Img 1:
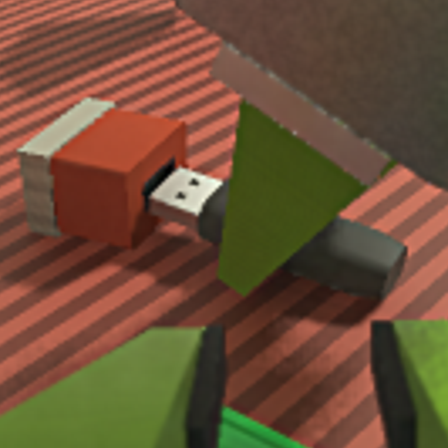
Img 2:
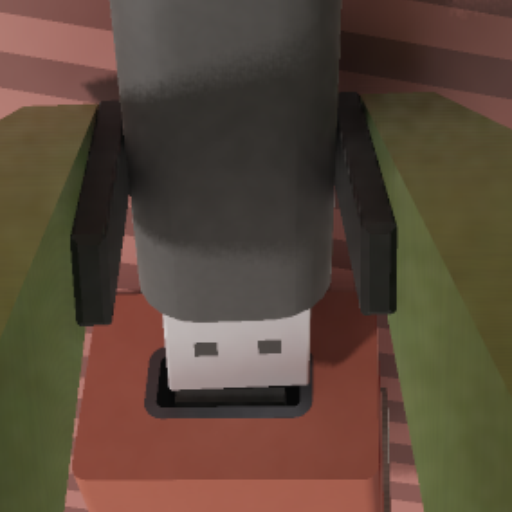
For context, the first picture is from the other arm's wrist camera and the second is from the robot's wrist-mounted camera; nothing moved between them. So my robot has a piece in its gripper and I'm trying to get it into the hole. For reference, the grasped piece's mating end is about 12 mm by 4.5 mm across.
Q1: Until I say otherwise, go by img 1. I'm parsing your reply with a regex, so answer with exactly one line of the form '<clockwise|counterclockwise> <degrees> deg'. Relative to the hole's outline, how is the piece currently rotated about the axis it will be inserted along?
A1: counterclockwise 5 deg
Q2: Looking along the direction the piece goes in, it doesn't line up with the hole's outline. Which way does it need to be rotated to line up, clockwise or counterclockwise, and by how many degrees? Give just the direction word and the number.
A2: clockwise 5
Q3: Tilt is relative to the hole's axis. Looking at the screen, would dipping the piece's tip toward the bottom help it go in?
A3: Yes
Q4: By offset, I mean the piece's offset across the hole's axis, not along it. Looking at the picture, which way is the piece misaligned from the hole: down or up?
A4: Down
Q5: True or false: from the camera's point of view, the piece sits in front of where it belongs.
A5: True
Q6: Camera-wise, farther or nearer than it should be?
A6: Nearer
